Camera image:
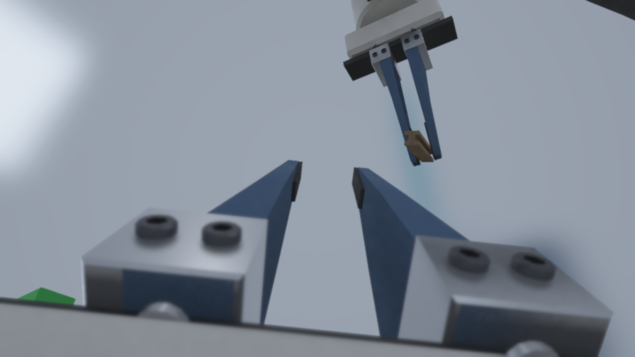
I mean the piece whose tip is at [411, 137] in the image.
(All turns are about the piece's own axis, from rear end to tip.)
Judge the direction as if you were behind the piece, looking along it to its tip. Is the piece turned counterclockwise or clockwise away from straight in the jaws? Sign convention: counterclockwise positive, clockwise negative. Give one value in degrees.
+17
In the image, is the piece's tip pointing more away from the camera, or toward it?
toward
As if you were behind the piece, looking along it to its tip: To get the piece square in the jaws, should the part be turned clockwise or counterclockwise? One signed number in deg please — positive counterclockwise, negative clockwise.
-17
